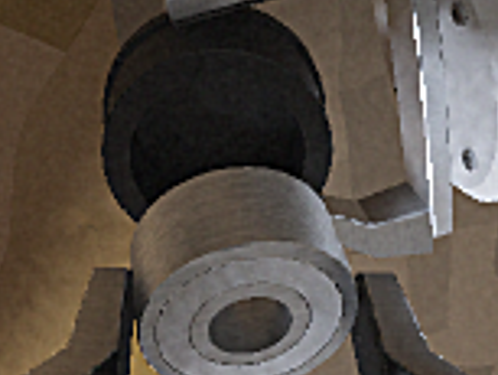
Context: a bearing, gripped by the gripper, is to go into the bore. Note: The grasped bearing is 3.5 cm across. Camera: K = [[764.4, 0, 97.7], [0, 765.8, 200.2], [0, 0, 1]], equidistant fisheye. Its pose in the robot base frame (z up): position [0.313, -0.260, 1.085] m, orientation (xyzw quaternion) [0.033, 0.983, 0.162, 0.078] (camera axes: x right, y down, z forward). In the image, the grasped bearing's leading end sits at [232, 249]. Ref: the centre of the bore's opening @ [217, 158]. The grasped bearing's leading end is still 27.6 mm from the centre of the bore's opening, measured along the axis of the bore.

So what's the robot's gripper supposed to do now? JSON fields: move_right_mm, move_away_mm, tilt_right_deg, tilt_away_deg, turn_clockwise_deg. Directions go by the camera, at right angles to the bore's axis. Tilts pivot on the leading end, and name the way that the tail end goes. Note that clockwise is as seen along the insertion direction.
{"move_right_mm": -1.3, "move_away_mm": -1.7, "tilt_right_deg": -7, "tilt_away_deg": -6, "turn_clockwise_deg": 0}
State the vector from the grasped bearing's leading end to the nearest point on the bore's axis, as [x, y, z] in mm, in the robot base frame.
[1.4, -1.6, 0.5]
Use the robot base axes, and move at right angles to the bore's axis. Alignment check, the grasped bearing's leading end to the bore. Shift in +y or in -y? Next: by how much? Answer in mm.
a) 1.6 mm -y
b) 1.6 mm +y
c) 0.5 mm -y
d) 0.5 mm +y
a
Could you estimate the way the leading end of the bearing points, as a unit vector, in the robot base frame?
[0.14, -0.36, -0.92]
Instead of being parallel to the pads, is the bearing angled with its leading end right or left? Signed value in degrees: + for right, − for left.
-7
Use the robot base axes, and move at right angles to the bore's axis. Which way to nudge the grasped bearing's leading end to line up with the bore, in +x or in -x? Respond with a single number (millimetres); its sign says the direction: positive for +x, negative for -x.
1.4
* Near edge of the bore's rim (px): [210, 78]
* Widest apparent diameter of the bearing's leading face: 205 px
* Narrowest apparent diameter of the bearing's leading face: 147 px
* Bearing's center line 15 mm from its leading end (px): [247, 315]
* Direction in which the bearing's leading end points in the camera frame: [-0.04, -0.63, 0.78]
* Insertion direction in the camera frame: [0.09, -0.55, 0.83]
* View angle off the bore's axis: 31°
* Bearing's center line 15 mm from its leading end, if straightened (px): [236, 309]
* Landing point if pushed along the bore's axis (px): [225, 165]
